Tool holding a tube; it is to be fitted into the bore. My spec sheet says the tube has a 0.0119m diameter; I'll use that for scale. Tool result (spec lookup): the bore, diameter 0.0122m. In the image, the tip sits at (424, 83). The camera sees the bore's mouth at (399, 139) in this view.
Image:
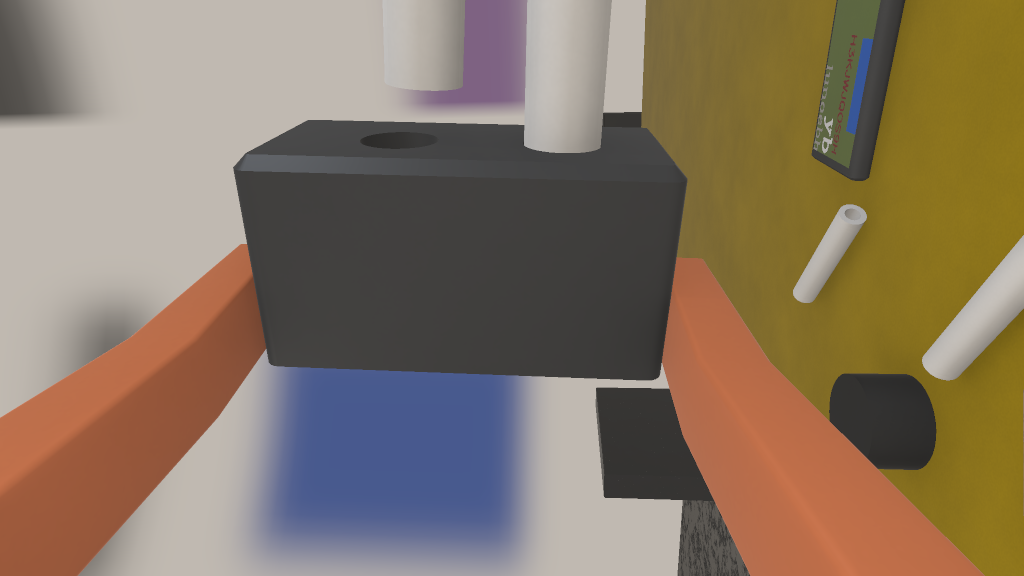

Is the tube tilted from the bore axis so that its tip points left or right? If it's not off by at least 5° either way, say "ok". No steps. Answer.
ok
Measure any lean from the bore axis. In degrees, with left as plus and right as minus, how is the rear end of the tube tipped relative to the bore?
-3°
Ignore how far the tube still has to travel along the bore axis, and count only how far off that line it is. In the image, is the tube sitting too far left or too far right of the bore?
Right
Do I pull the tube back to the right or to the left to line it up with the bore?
left
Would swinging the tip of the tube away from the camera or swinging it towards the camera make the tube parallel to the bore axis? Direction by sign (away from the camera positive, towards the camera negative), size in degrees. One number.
-2
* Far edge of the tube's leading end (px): (423, 77)
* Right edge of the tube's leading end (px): (462, 85)
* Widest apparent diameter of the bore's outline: 79 px
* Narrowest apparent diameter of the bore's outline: 17 px
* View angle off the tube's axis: 81°
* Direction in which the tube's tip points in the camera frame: [-0.07, 0.89, 0.45]
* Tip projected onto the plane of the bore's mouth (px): (426, 137)
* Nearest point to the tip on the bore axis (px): (396, 84)
